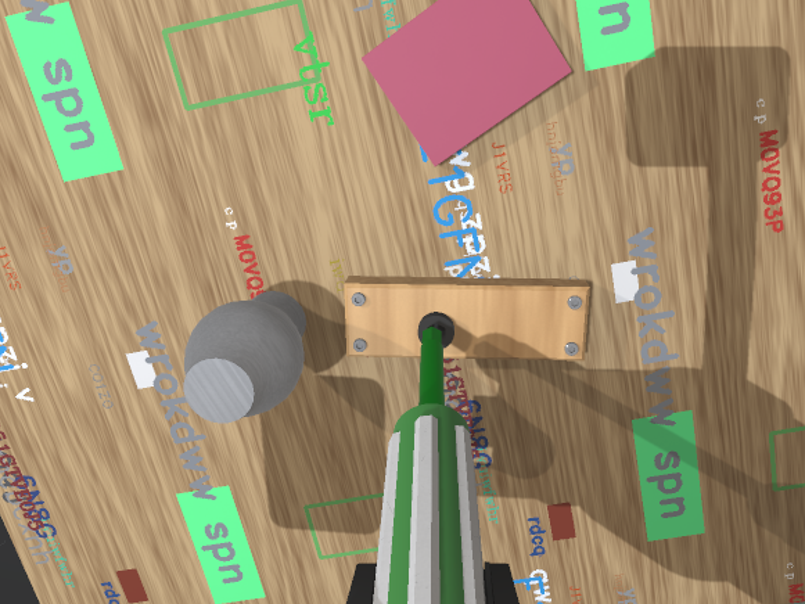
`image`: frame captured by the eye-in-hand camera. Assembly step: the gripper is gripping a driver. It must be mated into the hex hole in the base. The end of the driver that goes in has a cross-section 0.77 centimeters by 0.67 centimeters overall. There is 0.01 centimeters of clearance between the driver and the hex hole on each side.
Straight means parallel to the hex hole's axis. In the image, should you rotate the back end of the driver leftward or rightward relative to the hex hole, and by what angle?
Leftward, 2.7°

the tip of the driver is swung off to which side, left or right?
left

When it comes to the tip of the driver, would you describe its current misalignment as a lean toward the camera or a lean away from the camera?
Toward

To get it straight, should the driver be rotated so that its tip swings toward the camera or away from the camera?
Away from the camera

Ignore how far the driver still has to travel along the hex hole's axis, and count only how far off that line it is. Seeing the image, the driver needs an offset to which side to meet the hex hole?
The right

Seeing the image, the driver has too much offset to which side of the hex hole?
The left

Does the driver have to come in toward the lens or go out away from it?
out
